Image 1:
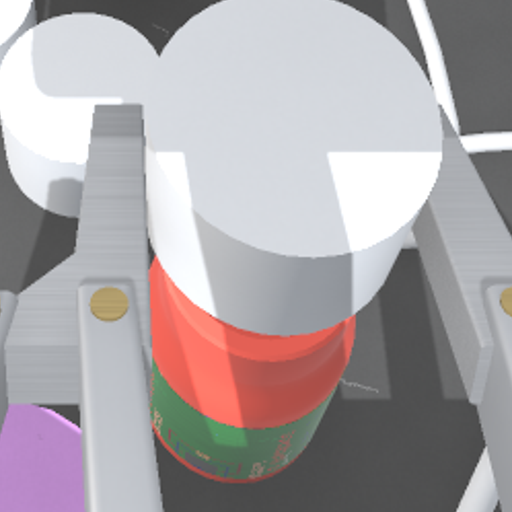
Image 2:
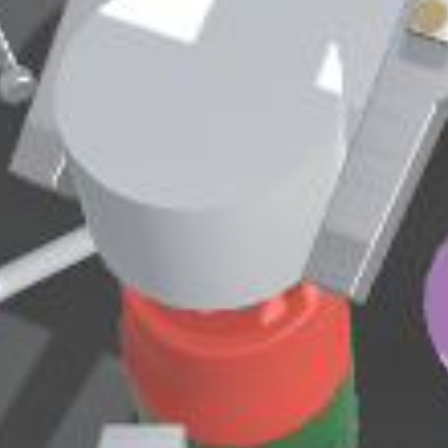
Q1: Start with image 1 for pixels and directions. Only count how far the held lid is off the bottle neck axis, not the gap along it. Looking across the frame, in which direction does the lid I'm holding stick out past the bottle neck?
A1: To the left.

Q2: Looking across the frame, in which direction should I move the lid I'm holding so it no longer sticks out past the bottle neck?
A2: To the right.

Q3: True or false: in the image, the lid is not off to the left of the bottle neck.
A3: False
